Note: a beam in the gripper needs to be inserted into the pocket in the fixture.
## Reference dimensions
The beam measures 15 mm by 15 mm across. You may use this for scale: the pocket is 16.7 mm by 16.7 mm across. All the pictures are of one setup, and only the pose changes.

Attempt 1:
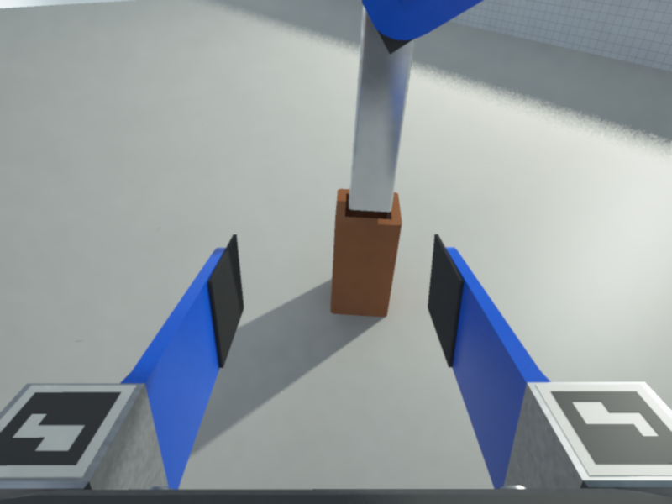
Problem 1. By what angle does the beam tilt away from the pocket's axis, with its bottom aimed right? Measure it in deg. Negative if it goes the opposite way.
0
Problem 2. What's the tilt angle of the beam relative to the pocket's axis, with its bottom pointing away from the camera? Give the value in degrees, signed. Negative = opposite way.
0
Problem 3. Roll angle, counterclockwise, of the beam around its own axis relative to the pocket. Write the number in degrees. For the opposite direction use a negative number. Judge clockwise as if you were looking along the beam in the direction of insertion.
0
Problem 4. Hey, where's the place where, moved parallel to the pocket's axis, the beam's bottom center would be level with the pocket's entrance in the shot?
(369, 207)
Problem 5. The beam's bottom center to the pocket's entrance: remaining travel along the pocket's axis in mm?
3.0 mm

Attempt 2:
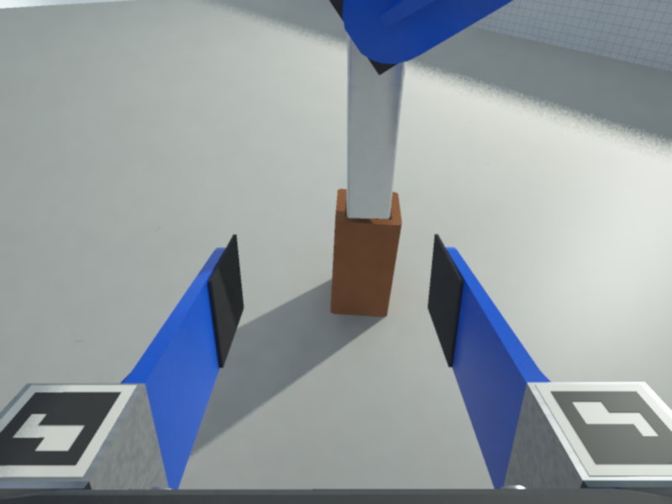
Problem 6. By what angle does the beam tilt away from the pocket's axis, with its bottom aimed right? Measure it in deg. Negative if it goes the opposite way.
2
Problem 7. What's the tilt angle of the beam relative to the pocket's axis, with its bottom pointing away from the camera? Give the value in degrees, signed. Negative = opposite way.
12
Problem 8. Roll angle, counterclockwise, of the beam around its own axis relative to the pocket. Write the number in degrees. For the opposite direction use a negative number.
0
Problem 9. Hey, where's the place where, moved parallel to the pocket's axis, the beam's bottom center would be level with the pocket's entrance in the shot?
(367, 212)
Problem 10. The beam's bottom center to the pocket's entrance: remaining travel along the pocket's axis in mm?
3.7 mm

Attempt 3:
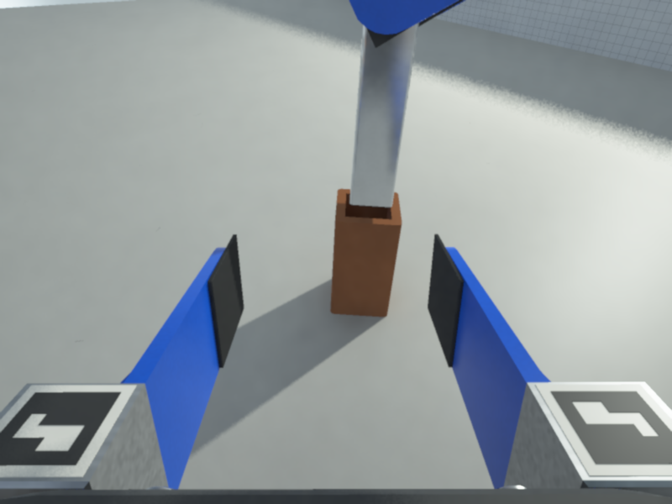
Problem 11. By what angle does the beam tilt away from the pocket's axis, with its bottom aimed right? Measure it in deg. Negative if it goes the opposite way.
0
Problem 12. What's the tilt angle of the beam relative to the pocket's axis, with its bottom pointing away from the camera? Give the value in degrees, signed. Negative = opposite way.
0
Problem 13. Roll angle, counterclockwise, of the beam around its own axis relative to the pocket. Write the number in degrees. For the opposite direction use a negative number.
0
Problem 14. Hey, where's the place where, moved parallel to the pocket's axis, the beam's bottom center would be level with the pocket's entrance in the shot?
(369, 206)
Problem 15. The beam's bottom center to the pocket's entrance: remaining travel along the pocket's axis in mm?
4.6 mm

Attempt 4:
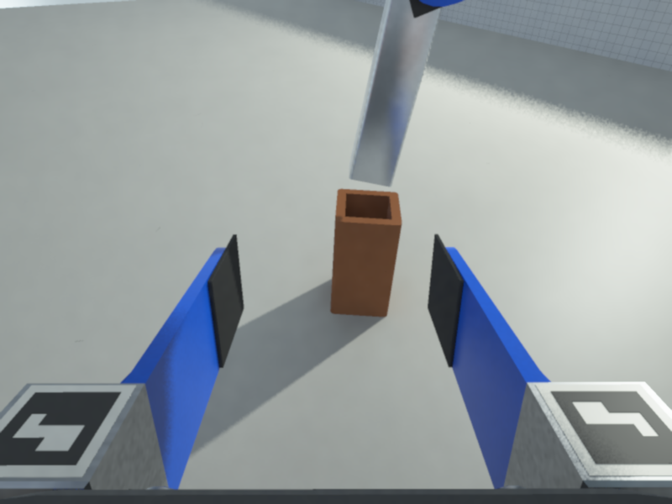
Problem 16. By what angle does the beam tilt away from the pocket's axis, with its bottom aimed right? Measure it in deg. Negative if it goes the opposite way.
-8
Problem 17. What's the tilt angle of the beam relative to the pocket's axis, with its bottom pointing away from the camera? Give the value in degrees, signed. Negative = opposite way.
-5
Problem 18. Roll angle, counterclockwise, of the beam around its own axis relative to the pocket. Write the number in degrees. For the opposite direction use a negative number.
0
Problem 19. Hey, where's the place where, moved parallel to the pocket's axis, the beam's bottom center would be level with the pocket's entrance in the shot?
(366, 205)
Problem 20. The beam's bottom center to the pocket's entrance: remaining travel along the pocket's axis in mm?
12.5 mm
